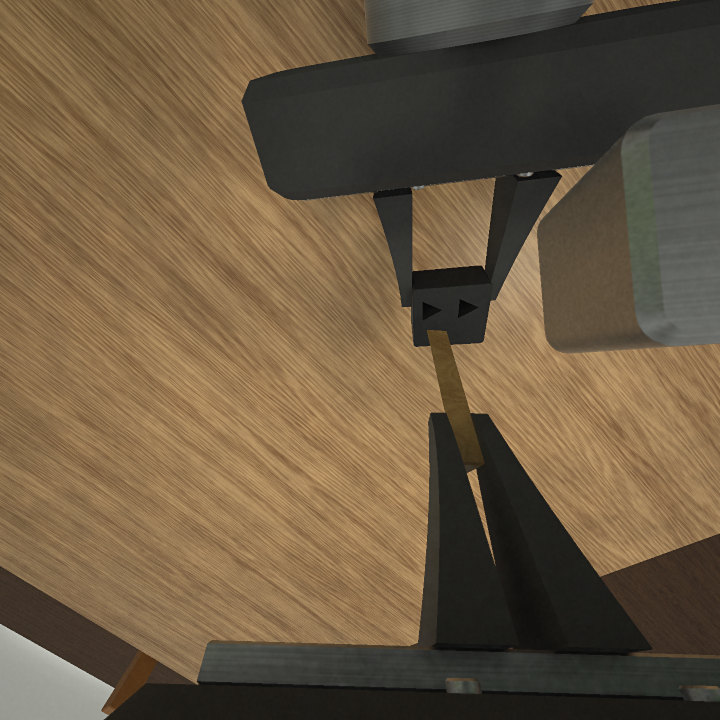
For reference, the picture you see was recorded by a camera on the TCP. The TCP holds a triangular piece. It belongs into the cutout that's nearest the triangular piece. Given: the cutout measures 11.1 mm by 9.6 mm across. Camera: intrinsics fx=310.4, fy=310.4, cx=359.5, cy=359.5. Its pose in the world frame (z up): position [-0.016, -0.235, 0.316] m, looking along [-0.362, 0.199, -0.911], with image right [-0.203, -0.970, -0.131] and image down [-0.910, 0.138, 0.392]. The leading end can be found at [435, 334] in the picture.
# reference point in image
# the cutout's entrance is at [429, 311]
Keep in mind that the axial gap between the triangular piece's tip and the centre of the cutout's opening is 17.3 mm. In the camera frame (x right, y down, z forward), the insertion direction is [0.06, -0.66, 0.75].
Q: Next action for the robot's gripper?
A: Swing the triangular piece's back end 3° towards the camera, pivoting on its leading end. Roll it 19° clockwise, as seen from its back end. Move the triangular piece 1 mm left and 2 mm towards the camera. Then slide it straight in.
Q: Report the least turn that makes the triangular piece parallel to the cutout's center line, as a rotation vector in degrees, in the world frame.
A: [-2, 2, -1]
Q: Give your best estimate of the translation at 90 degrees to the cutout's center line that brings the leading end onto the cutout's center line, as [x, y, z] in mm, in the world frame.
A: [1.6, 0.7, 0.5]
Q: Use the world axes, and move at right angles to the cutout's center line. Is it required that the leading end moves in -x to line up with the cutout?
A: No
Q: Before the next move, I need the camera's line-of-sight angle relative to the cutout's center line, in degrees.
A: 33°
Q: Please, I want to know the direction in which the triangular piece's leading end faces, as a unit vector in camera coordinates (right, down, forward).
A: [0.02, -0.68, 0.73]
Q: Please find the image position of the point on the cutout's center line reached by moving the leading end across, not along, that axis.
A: [433, 331]
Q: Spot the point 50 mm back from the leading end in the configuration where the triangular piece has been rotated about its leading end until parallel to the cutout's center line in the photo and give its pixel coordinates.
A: [452, 422]
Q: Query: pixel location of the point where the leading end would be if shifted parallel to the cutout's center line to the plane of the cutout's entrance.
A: [430, 313]
